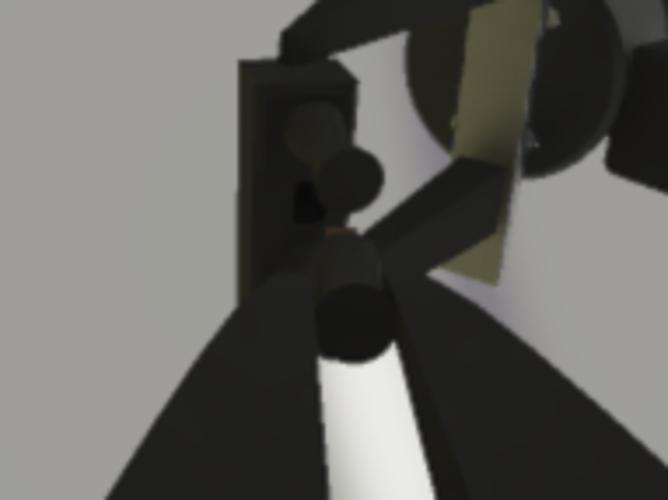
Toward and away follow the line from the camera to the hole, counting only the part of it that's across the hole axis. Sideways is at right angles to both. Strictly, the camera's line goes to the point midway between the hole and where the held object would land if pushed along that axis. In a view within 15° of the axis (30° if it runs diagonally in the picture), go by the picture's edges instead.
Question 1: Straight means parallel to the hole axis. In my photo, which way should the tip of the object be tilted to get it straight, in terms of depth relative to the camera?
Toward the camera
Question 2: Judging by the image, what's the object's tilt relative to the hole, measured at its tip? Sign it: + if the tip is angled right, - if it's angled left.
6°
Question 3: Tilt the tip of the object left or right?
Left
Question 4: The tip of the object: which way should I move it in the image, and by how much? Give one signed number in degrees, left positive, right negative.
6°
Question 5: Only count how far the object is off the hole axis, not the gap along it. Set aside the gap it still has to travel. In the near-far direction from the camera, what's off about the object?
It's too near the camera.
